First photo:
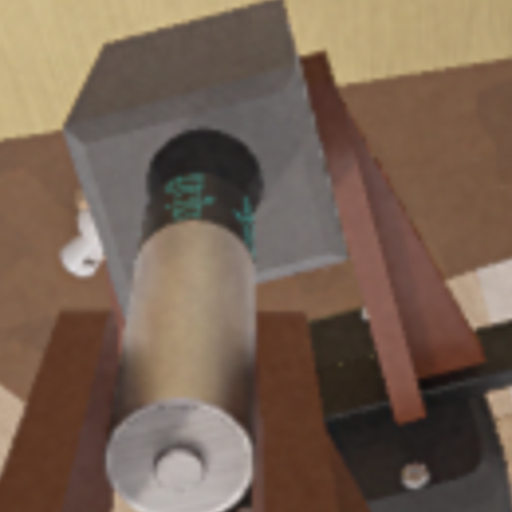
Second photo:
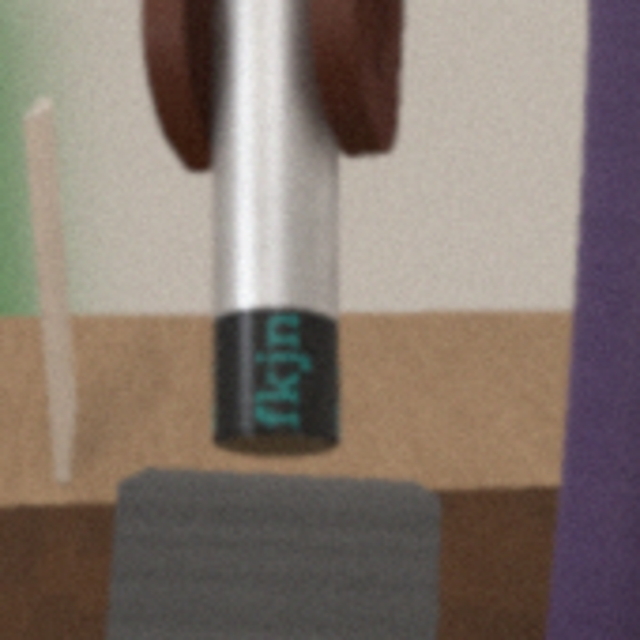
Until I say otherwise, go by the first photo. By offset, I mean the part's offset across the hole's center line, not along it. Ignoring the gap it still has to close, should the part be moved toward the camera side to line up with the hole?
Yes
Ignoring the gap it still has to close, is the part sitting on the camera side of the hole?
No
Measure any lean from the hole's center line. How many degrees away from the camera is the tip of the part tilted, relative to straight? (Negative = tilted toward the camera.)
-8°
